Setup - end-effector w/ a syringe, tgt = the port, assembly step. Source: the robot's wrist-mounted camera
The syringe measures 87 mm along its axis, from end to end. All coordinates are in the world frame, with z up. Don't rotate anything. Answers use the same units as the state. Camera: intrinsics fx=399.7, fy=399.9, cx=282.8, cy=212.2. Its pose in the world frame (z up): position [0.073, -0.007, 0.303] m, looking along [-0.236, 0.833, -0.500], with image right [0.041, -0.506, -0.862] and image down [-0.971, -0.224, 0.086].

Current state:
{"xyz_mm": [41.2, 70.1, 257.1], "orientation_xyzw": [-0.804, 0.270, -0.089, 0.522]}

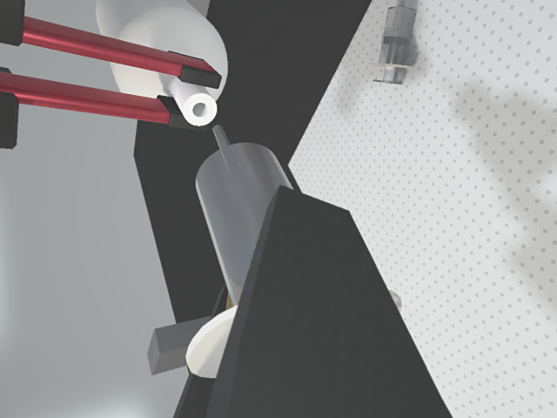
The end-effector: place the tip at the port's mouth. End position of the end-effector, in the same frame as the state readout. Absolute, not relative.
[46.7, 82.5, 258.4]
